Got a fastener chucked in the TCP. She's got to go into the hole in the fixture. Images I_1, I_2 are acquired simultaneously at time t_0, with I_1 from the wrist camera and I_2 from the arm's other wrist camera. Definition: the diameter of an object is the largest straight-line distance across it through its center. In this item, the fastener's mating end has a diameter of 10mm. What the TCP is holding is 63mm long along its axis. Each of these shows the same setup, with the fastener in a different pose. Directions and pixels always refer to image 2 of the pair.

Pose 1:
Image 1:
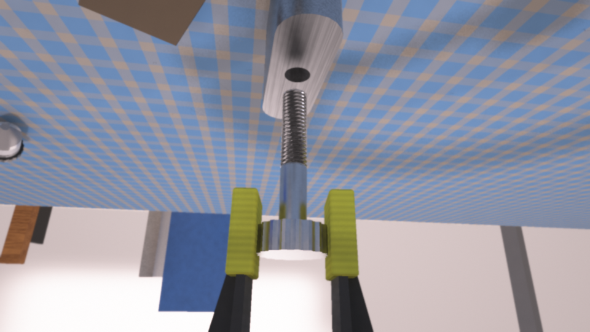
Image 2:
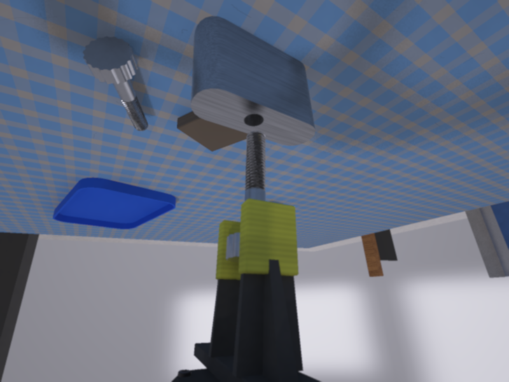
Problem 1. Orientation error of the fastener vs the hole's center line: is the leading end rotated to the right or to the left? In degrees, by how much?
right, 4 degrees
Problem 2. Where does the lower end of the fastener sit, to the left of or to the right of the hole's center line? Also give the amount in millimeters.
right, 0.6 mm
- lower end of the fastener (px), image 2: x=256, y=135
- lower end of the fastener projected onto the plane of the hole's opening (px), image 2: x=255, y=121
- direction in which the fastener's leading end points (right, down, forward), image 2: [0.01, -0.92, 0.39]

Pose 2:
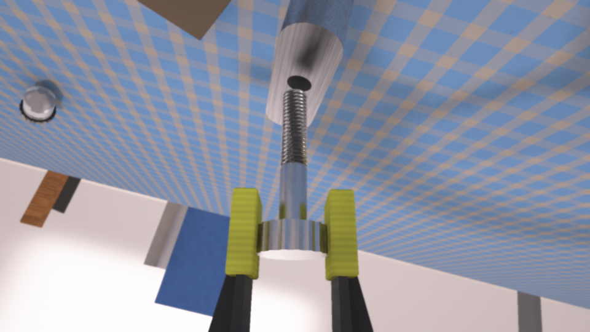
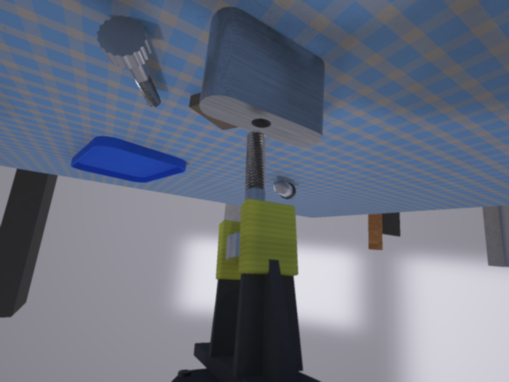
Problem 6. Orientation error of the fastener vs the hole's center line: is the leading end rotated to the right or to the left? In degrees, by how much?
left, 4 degrees
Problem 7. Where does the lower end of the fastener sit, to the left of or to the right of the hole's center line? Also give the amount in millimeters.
left, 2.1 mm
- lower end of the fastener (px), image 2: x=256, y=135
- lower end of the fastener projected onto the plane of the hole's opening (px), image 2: x=257, y=122
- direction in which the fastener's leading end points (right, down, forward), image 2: [0.01, -0.92, 0.39]

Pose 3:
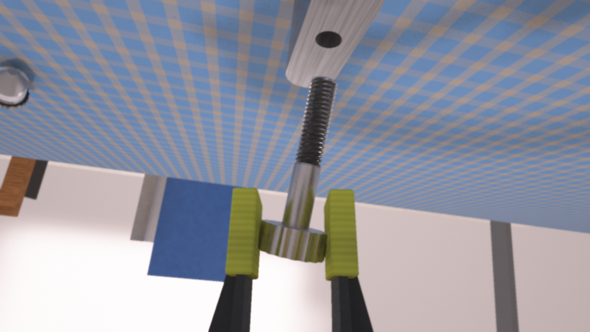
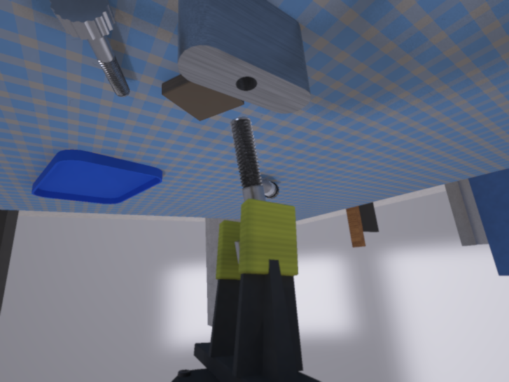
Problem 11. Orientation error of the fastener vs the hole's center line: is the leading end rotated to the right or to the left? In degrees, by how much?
left, 6 degrees
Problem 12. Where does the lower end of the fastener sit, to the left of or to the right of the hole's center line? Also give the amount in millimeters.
left, 4.2 mm
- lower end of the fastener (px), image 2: x=240, y=121
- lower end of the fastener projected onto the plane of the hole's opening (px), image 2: x=237, y=82
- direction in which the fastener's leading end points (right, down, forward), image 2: [-0.18, -0.98, 0.11]
